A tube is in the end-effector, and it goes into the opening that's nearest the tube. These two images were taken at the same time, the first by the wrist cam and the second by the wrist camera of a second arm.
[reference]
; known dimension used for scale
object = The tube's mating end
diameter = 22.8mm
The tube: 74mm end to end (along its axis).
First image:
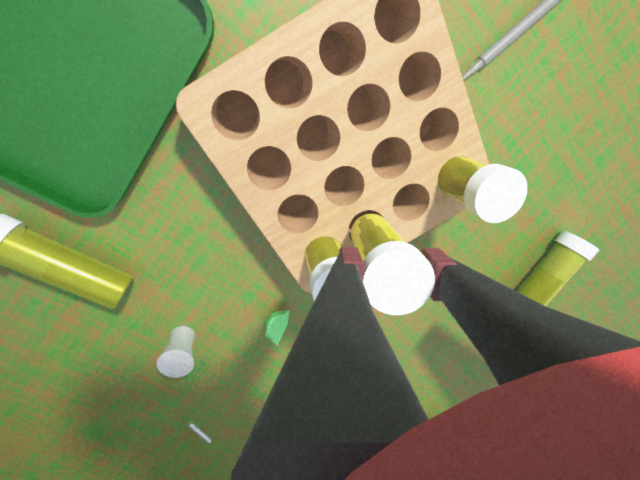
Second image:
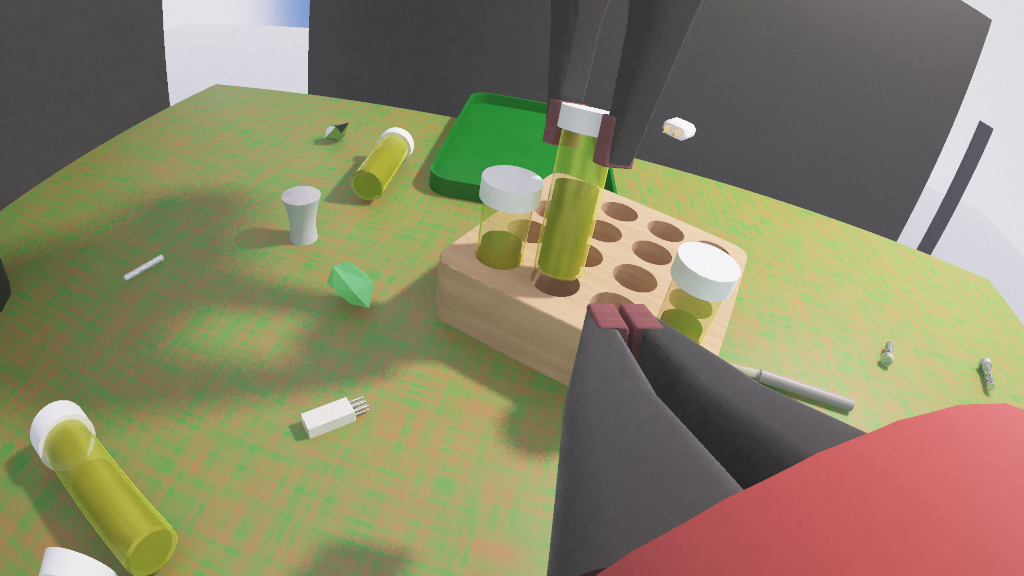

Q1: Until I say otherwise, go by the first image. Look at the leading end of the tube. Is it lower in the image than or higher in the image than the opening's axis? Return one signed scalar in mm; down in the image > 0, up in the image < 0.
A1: 0

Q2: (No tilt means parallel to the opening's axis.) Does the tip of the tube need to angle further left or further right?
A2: Further left

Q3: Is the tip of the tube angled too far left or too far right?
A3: Too far right

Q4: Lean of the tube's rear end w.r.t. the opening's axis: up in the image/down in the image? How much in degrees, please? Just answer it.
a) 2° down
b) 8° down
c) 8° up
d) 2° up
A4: c

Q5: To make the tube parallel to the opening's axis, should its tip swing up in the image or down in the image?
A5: Up
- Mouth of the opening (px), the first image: x=367, y=228
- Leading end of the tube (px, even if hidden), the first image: x=370, y=232
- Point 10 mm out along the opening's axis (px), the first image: x=372, y=235
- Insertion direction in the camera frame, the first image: [-0.18, -0.40, 0.90]
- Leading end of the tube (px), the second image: x=557, y=270
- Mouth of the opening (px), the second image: x=555, y=281
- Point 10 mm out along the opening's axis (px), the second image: x=559, y=263
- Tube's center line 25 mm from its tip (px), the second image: x=569, y=219
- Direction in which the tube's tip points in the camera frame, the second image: [-0.18, 0.89, 0.42]
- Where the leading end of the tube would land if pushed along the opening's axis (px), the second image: x=555, y=281
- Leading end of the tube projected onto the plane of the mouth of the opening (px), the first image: x=367, y=228
